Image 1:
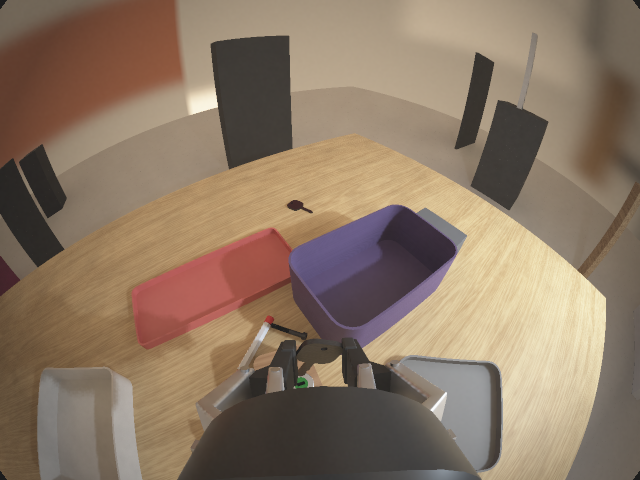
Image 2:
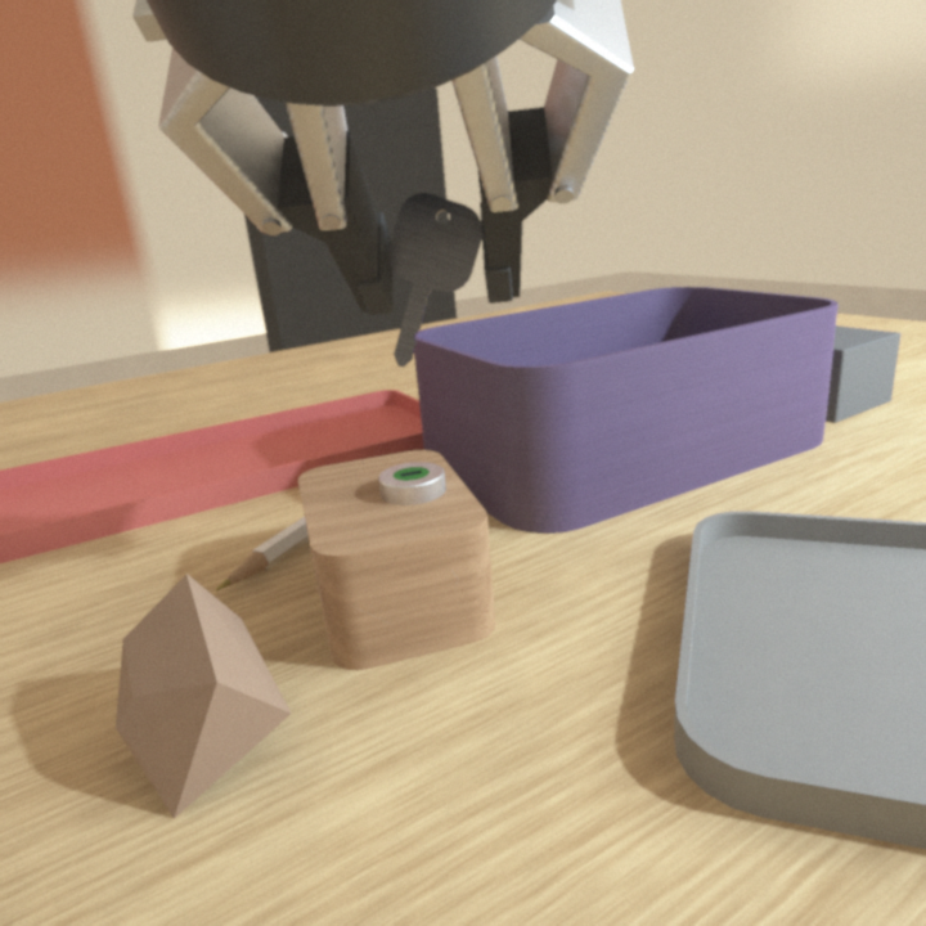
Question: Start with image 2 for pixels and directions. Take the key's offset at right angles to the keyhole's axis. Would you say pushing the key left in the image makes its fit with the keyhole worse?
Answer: No

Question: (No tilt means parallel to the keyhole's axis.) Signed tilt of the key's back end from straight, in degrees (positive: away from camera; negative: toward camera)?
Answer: +5°

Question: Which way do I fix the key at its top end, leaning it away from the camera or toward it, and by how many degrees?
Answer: Toward the camera, 5°

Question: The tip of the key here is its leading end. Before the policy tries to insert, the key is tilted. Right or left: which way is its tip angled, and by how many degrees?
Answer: Left, 22 degrees

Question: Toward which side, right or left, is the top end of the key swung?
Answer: right
